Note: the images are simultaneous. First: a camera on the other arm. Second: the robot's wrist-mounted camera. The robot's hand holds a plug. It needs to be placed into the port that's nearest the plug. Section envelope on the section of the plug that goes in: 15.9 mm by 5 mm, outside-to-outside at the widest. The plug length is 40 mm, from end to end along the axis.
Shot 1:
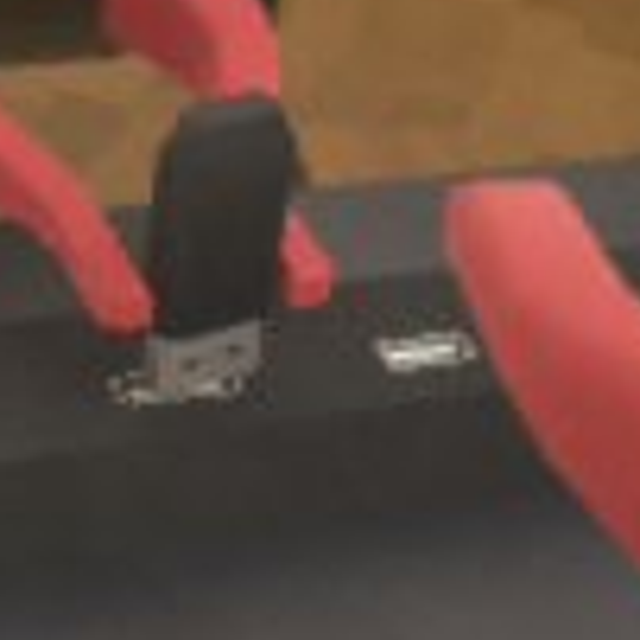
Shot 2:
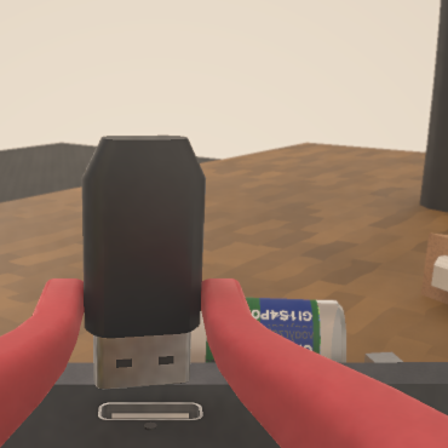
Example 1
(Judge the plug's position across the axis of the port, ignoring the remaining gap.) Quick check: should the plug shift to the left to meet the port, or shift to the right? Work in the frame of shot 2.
It should shift to the right.
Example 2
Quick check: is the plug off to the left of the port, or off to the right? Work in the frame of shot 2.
It's off to the left.
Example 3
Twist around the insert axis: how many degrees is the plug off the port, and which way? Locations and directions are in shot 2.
12°, counterclockwise
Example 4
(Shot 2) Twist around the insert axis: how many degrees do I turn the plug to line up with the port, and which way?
12°, clockwise
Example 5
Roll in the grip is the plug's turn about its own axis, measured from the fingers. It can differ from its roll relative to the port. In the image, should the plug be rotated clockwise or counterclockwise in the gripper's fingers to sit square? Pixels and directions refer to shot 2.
clockwise
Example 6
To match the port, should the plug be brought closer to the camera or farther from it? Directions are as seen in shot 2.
Closer
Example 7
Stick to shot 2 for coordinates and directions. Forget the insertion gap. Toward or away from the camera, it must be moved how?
Toward the camera
